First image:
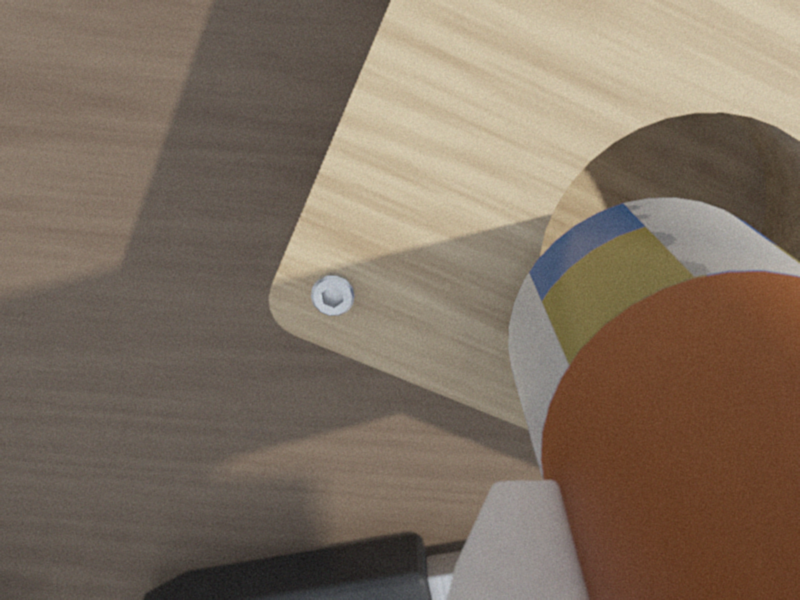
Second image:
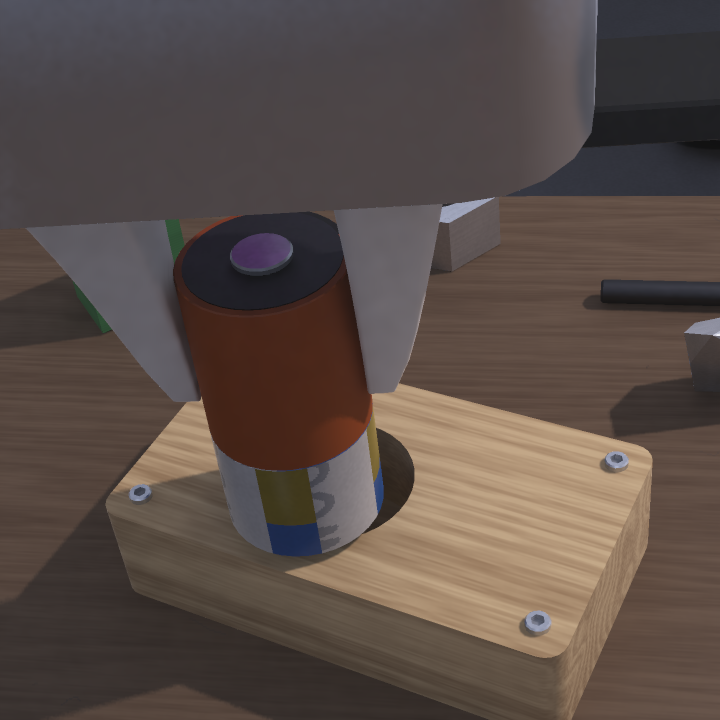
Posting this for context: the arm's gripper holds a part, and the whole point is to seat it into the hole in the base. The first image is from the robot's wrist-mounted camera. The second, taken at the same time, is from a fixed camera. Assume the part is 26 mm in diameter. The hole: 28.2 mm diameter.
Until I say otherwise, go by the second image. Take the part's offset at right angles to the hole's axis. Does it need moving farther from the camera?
Yes.
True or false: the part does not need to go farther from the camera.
False
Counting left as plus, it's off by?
5 mm
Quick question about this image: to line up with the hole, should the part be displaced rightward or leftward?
It should be displaced rightward.
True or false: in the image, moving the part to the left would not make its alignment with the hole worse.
False
